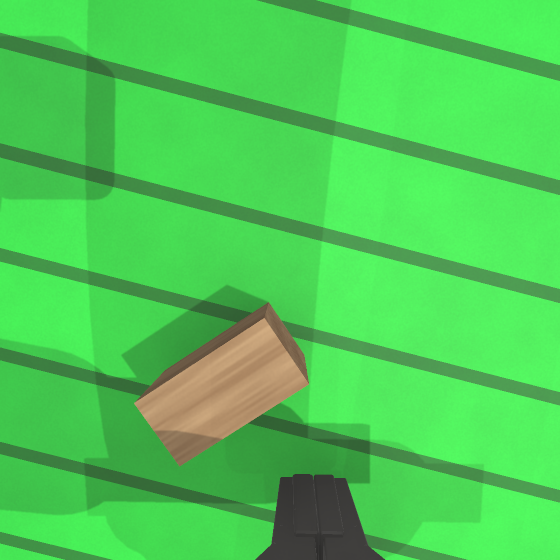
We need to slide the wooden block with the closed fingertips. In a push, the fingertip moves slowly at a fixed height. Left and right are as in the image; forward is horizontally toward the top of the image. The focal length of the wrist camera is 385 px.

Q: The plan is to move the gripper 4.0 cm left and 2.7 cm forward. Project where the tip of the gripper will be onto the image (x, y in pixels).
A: [192, 417]

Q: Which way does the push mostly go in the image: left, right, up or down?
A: left

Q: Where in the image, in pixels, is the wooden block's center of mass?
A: [228, 376]

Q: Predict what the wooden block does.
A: It slides, and turns clockwise by about 30° (seen from above).
